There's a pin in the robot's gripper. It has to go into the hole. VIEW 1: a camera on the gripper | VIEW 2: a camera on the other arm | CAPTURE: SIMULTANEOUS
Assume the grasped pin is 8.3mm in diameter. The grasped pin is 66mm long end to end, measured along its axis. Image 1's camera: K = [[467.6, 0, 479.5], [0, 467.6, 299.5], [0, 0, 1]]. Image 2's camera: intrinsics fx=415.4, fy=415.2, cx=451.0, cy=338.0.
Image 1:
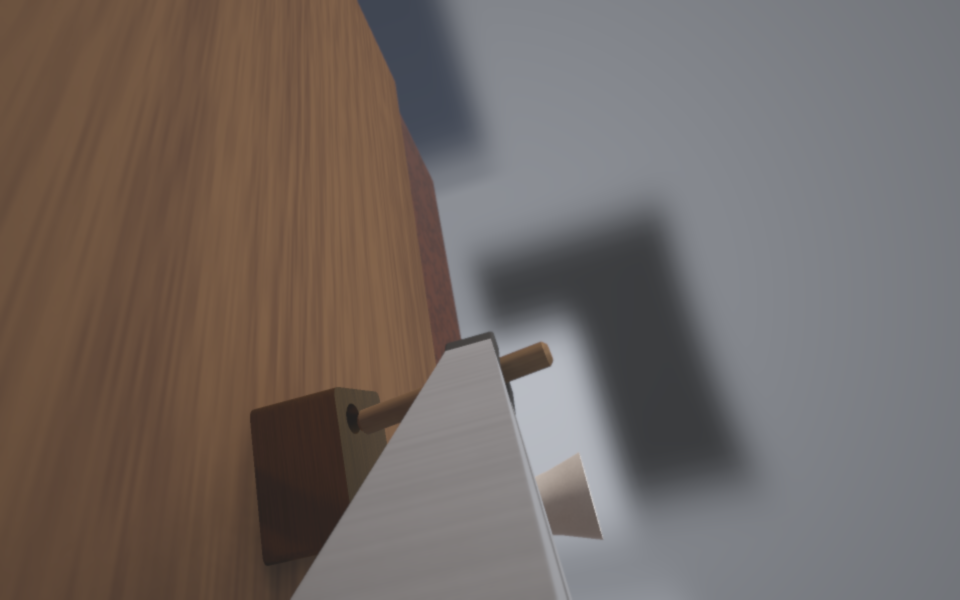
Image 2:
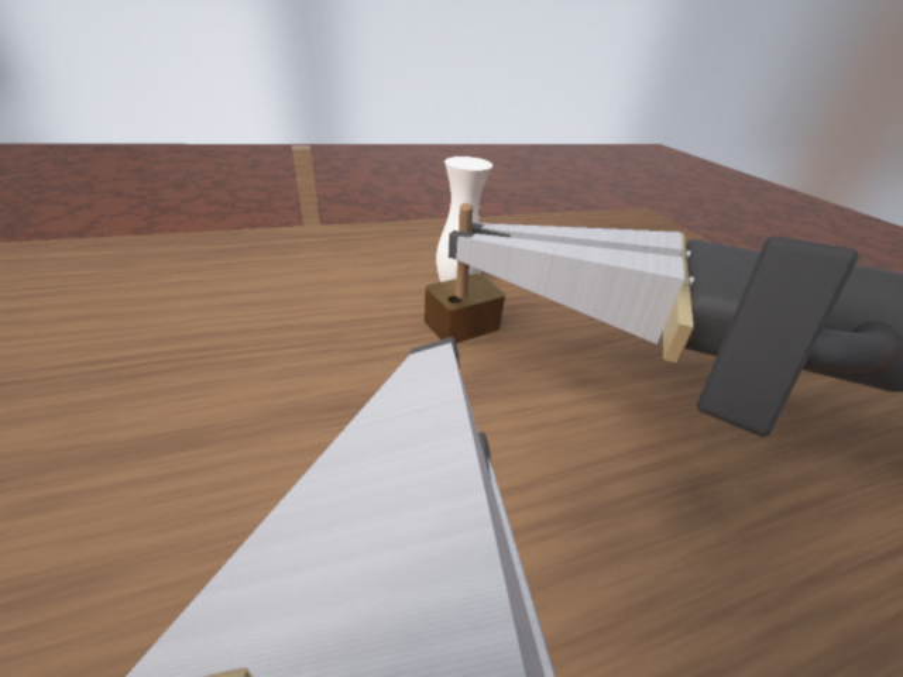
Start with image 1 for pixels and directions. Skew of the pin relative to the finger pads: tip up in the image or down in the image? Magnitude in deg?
Down, 7°
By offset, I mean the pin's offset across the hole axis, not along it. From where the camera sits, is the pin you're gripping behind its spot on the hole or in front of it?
In front
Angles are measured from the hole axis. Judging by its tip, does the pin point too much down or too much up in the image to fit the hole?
down
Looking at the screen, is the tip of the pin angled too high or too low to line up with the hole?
Too low
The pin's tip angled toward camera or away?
away
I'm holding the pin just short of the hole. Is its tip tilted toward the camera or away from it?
Away from the camera.
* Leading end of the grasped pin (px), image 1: (361, 423)
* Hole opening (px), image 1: (353, 418)
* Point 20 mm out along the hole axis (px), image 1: (408, 404)
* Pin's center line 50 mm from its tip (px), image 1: (502, 370)
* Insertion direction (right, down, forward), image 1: [-0.96, 0.27, 0.12]
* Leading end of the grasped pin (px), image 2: (461, 296)
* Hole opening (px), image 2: (454, 299)
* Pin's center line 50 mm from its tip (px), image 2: (465, 229)
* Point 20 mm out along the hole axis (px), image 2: (456, 274)
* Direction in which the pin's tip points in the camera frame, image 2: [-0.02, 0.73, 0.68]
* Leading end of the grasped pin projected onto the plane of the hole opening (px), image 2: (461, 301)
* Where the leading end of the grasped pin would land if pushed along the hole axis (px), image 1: (348, 426)
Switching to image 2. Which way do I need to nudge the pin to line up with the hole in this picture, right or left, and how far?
Left, 4.7 mm
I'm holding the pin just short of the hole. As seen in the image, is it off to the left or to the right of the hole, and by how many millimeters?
To the right, 4.7 mm
